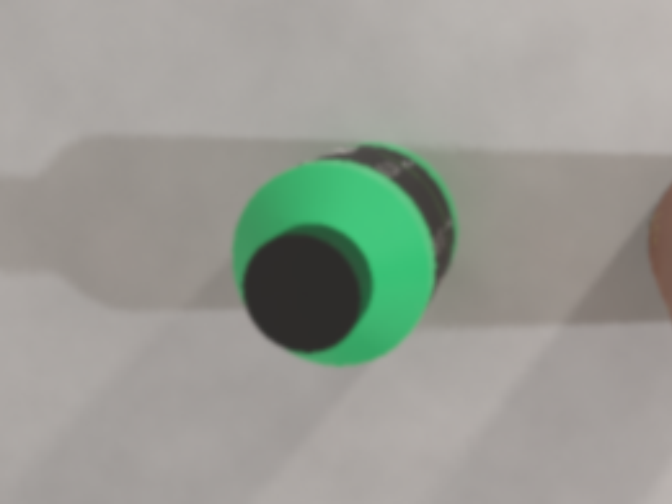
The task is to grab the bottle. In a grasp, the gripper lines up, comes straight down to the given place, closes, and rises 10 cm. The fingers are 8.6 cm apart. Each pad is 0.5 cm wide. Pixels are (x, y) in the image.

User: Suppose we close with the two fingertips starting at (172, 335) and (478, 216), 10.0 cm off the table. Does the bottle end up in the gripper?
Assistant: Yes
